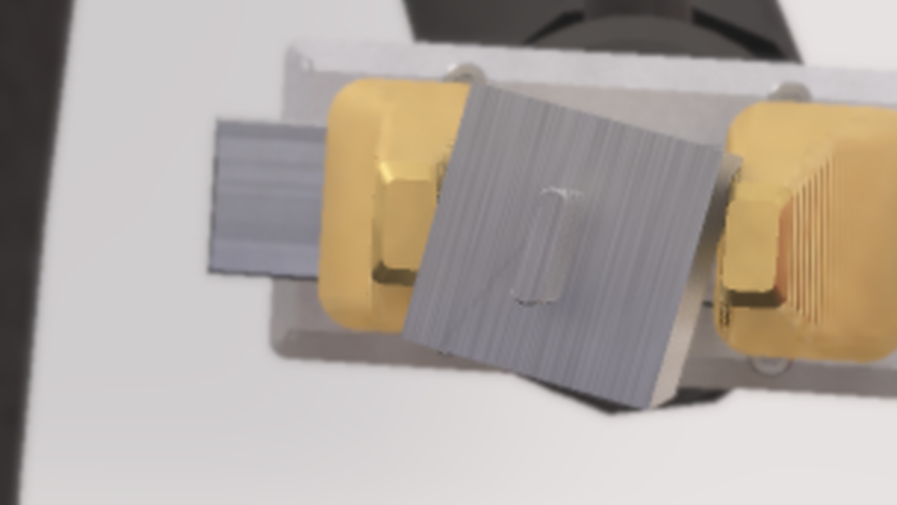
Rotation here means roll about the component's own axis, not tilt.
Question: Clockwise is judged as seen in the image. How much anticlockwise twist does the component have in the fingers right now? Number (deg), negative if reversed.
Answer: -12
